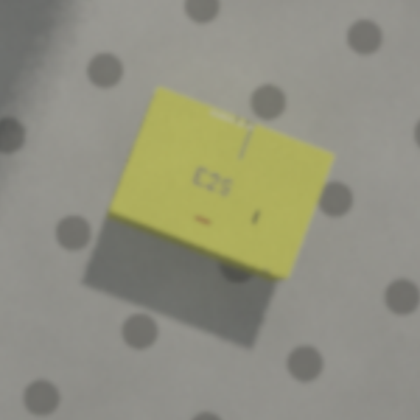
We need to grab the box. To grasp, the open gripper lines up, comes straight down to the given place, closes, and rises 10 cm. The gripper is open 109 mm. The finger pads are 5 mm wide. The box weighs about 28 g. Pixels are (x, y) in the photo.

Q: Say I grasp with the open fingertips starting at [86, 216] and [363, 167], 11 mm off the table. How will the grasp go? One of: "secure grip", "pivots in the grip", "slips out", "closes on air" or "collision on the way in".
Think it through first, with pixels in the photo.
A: Way in: clear.
The fingers overlap it by 21 mm from their tips.
Width at the pads: 84 mm
Once gripped, the pads press on it about 15° from head-on.
Weight: about 28 g
Center of mass: [216, 186], 5 mm horizontally from the middle of where it's gripped
The pads can hold that.
Answer: secure grip
